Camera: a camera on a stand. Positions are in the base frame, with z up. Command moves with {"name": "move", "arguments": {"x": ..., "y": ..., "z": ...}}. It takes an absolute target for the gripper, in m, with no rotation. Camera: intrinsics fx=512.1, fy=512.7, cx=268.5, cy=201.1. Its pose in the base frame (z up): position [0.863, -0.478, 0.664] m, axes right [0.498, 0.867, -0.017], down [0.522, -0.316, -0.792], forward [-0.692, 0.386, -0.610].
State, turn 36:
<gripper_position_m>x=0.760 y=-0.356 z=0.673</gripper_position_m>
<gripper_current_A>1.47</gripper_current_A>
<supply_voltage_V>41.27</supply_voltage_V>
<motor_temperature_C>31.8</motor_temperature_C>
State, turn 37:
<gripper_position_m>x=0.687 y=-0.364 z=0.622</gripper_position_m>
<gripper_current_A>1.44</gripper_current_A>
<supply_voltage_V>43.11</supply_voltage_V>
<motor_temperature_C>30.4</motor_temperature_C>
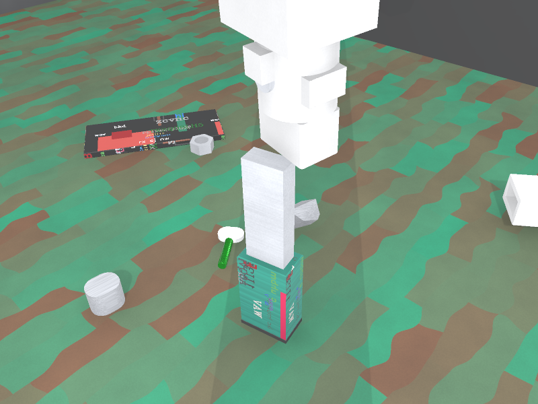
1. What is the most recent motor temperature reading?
30.4 C
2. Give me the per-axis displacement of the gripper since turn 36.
x=-0.073 y=-0.008 z=-0.051
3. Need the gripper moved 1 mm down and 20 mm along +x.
{"name": "move", "arguments": {"x": 0.707, "y": -0.364, "z": 0.621}}
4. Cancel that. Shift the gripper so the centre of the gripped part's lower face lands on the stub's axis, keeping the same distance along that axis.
{"name": "move", "arguments": {"x": 0.688, "y": -0.382, "z": 0.622}}
